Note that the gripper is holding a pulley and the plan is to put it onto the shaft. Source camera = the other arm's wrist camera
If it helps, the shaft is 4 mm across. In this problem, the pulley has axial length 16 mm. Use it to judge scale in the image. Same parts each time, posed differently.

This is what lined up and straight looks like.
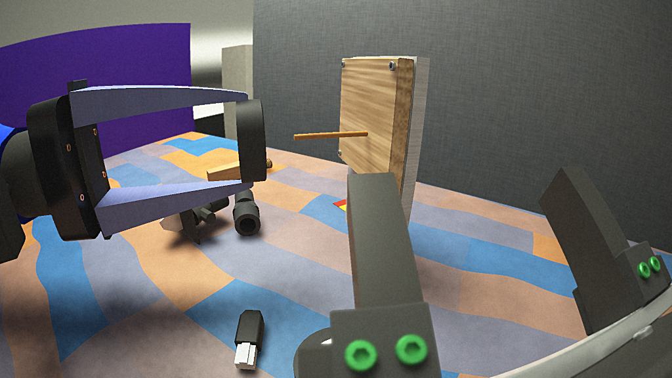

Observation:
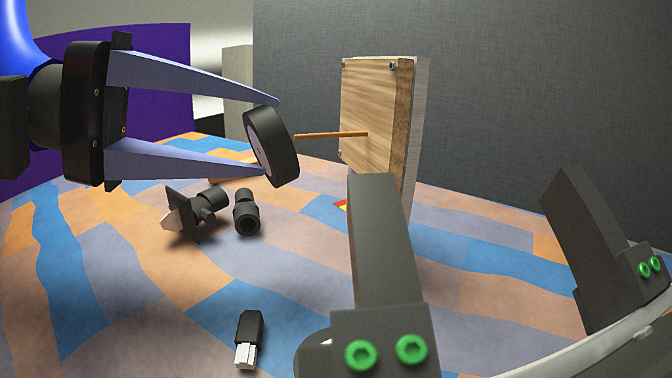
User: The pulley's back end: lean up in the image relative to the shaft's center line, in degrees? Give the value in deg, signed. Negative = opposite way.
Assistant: -19
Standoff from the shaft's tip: 9.5 mm

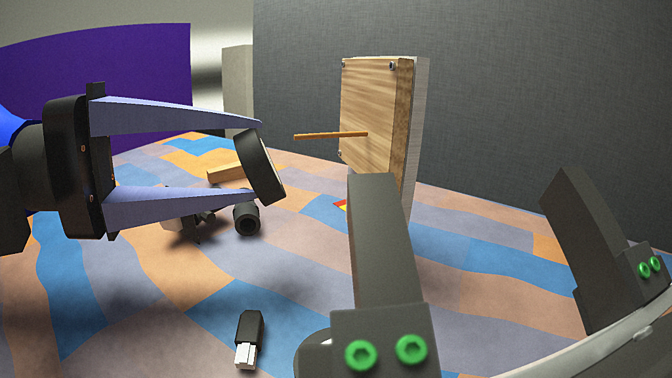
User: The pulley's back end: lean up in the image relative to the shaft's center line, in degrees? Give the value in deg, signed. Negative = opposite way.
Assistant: -20
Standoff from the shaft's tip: 16.5 mm

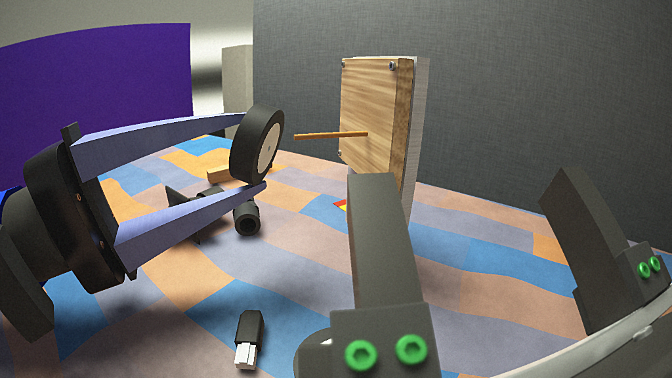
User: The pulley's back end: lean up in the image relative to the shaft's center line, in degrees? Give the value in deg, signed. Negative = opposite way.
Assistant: +23
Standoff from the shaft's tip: 17.4 mm

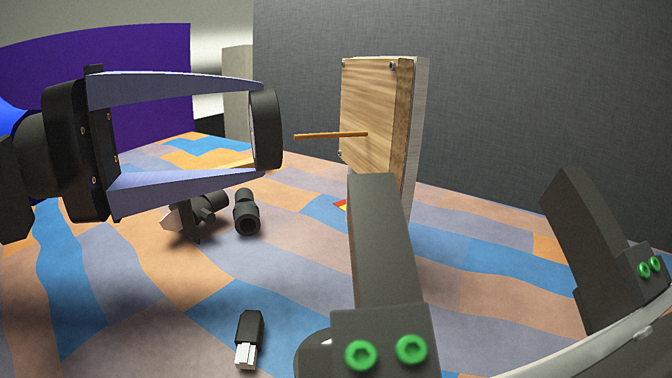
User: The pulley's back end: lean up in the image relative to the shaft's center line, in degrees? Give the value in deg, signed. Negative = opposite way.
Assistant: -2
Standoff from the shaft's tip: 12.1 mm

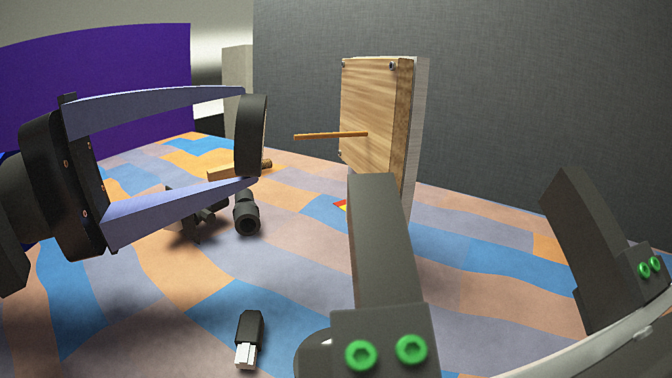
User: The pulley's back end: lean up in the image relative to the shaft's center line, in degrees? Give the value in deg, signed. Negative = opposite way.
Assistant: +8
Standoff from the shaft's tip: 20.9 mm

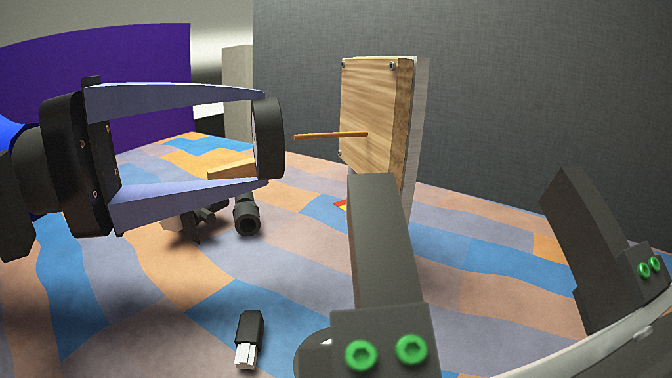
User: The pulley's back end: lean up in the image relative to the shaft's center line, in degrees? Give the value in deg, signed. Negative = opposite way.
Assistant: -1
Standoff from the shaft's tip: 10.9 mm

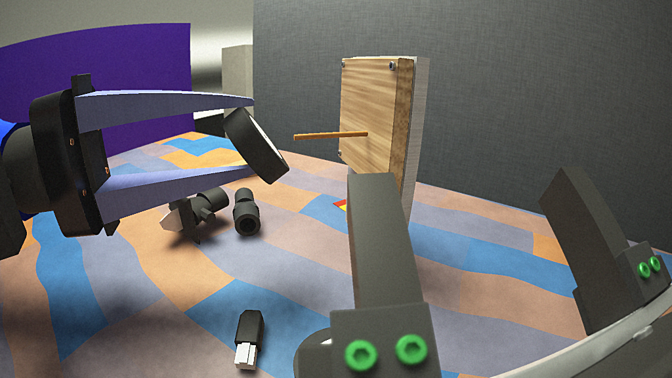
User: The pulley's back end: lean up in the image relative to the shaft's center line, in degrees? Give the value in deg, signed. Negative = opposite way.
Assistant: -33
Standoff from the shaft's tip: 19.4 mm
